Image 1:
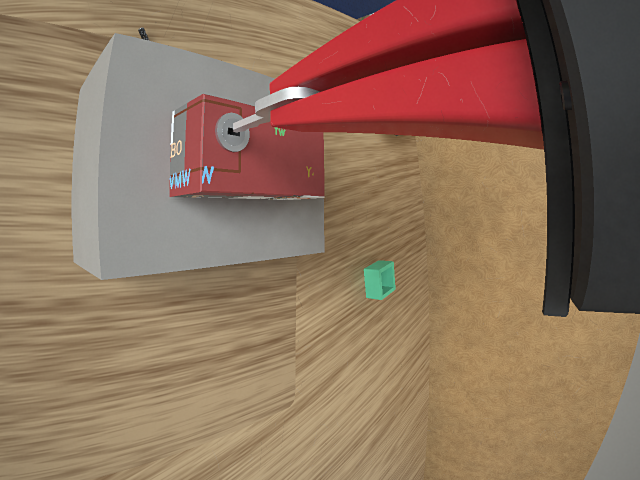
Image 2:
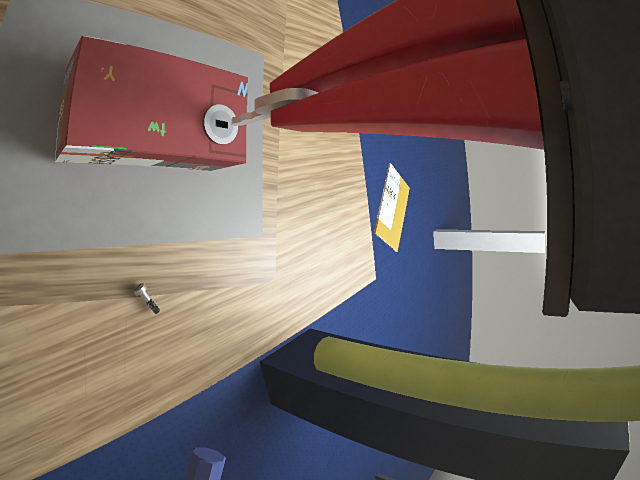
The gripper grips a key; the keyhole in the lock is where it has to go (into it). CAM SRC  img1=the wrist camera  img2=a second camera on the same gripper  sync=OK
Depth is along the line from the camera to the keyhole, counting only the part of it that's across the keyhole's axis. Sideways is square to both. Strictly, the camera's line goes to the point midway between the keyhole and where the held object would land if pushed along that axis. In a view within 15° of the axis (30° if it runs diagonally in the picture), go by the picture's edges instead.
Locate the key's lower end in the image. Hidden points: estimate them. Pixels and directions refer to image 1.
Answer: [235, 129]

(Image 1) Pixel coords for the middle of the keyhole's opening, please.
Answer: [233, 131]

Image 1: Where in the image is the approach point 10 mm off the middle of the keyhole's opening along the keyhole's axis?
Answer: [248, 127]

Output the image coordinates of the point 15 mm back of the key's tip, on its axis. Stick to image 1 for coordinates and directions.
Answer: [258, 119]

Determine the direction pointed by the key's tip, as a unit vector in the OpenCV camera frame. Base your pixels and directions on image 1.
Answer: [-0.76, 0.02, 0.65]

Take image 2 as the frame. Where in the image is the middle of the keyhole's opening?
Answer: [221, 124]

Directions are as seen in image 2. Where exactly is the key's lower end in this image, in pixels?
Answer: [233, 122]

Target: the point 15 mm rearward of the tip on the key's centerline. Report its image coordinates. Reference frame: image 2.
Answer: [257, 115]

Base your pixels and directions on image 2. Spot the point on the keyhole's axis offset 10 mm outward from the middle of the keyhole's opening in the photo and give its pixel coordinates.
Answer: [236, 118]

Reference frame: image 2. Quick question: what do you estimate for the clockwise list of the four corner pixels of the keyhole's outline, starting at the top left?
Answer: [215, 119], [228, 121], [227, 128], [215, 126]

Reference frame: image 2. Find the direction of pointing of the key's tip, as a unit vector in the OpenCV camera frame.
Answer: [-0.77, -0.05, 0.64]

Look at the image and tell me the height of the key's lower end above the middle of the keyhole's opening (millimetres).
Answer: 4.5

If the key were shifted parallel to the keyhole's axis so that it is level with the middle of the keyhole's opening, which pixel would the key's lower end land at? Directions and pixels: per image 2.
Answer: [226, 124]

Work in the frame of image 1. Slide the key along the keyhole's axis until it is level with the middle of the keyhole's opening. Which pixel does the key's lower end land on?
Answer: [228, 131]

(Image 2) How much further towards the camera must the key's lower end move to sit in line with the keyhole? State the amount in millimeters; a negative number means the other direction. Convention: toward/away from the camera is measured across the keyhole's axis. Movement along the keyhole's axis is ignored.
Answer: 2.5

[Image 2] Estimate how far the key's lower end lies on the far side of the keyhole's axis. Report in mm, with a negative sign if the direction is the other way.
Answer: 2.5
